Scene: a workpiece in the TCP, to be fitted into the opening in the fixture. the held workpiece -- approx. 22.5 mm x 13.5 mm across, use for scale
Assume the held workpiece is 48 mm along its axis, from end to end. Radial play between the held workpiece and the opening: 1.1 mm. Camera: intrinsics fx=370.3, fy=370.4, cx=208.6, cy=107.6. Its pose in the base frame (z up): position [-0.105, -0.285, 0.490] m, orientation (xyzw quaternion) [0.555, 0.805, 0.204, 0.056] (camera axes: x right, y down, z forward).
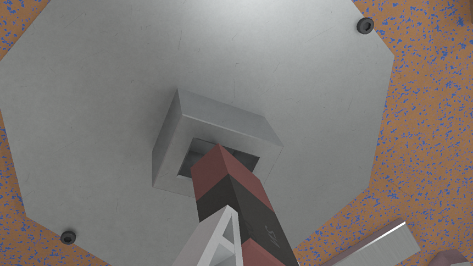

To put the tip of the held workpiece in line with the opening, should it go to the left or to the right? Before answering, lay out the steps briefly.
Leading end at x=225, y=172, opening at x=218, y=167
Gap along the axis ≈ 2.2 mm
Pushed straight in, it lands at x=224, y=169
Its miss has a component of 5.0 px to the right
Scale that way ≈ 2.75 px/mm
Offset = 5.0 / 2.75 = 1.8 mm
Answer: Left

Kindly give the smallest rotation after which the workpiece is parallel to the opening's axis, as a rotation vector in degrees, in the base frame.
[0, 0, 0]

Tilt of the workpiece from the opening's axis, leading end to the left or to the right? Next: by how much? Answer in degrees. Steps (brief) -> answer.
Leading end at x=225, y=172
30 mm back along its center line: x=243, y=230
If it were straight, that would be at x=243, y=230
The difference has a component of 0.0 px to the left
At about 3.51 px/mm, that's 0.0 / 3.51 = 0.0 mm
Its rear end leans asin(0.0 / 30) = 0° that way
Answer: 0 degrees

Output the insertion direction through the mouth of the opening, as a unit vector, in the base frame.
[0.00, 0.00, -1.00]

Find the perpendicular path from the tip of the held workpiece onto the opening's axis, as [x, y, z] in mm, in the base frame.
[-0.2, -2.5, 0.0]

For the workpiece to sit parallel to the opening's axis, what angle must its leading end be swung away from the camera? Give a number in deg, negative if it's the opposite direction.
0

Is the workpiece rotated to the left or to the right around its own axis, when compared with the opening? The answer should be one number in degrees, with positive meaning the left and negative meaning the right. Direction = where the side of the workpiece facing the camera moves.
-24

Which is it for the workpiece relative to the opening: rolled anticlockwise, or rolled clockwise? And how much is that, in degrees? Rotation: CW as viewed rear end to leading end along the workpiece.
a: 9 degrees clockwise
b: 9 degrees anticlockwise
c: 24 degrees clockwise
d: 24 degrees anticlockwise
c

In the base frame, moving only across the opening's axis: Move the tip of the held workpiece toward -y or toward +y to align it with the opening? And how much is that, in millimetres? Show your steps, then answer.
Move to the right ≈ -1.8 mm, along [-0.61, 0.79, 0.00]
Move further from the camera ≈ -1.7 mm, along [0.79, 0.61, 0.00]
y: -1.8 × 0.79 + -1.7 × 0.61 = -2.5 mm
Answer: 2.5 mm -y

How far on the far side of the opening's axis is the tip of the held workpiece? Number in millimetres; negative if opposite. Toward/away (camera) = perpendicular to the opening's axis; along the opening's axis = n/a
1.7

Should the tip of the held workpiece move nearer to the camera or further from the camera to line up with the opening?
Nearer

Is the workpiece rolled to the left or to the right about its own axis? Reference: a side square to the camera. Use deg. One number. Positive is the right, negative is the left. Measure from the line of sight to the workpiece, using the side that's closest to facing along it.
-27
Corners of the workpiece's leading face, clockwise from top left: x=193, y=166, x=217, y=144, x=255, y=178, x=232, y=198
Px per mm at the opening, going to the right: 2.8
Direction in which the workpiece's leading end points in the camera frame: [-0.14, -0.39, 0.91]
